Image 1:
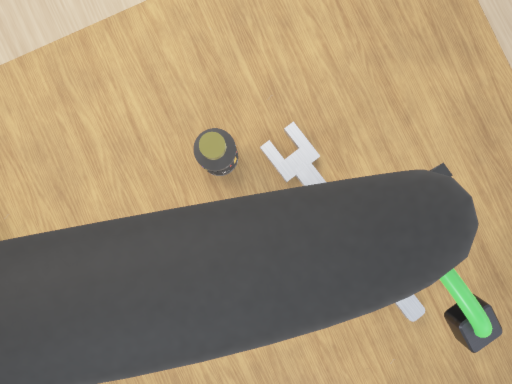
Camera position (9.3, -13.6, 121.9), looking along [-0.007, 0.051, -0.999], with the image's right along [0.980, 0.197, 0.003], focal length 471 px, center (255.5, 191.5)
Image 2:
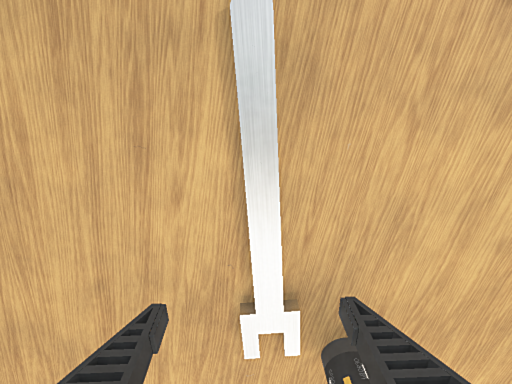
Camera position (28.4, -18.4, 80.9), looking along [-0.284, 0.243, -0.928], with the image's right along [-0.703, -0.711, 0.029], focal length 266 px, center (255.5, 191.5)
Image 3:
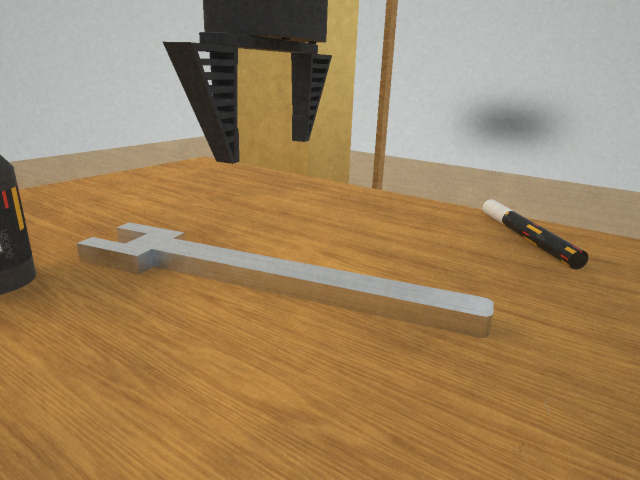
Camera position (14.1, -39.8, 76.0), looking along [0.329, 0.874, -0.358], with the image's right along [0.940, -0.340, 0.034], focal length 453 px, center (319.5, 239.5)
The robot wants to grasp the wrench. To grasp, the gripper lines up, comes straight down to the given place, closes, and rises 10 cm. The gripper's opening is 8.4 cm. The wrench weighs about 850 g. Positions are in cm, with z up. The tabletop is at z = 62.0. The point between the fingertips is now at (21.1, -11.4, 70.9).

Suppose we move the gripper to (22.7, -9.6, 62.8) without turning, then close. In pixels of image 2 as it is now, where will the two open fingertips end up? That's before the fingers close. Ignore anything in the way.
(166, 229) and (274, 226)

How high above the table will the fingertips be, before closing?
0.8 cm

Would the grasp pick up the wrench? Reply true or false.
false
